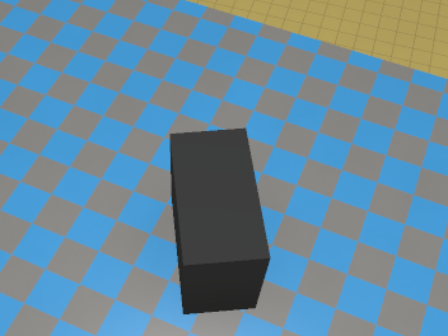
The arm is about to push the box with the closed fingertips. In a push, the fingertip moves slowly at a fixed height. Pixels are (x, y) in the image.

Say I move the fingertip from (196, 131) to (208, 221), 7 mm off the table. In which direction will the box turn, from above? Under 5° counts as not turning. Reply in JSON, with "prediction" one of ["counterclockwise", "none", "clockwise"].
{"prediction": "none"}
